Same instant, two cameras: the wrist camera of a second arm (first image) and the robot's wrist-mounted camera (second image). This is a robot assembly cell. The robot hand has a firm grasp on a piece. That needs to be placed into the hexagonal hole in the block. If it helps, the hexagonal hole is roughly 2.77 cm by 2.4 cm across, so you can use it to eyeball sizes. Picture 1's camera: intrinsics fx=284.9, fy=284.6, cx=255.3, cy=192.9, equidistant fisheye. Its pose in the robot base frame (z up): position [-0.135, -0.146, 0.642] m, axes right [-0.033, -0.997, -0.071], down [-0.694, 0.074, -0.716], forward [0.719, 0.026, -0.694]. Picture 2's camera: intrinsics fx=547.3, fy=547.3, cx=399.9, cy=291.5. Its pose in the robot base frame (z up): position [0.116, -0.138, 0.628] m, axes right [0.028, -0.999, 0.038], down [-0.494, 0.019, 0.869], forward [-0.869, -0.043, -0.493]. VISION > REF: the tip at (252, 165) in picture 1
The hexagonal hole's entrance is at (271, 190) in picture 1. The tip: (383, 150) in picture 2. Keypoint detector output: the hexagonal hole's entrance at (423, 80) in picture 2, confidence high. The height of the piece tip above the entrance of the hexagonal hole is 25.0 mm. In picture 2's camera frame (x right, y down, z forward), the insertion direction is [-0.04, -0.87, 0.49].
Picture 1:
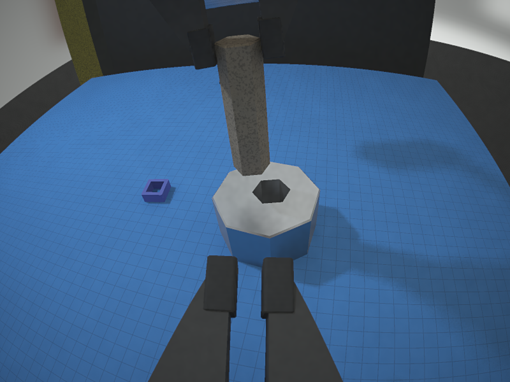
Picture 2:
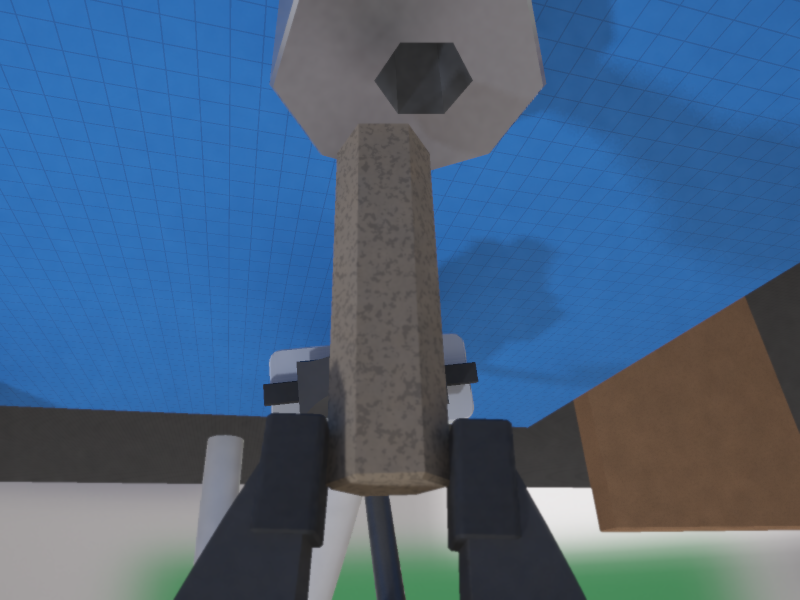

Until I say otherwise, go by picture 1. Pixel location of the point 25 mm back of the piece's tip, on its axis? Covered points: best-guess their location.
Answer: (248, 134)
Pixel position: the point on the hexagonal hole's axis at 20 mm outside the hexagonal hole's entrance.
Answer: (270, 169)
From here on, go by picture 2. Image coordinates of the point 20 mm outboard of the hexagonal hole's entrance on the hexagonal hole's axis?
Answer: (428, 132)
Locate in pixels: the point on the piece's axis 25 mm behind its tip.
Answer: (384, 230)
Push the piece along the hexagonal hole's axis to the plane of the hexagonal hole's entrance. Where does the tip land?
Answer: (381, 84)
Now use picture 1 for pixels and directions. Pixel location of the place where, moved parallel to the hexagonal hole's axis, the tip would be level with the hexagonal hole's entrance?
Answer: (254, 193)
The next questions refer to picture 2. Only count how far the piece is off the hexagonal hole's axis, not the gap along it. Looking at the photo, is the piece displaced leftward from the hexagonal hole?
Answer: Yes
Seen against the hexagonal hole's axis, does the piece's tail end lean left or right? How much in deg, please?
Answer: 1 degree left
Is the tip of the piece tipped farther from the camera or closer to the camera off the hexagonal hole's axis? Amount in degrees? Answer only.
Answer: 1 degree closer
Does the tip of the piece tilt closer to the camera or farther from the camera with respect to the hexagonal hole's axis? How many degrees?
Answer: 1 degree closer
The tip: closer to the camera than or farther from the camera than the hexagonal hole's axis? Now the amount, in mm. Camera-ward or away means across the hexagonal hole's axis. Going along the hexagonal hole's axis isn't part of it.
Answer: 0.3 mm farther
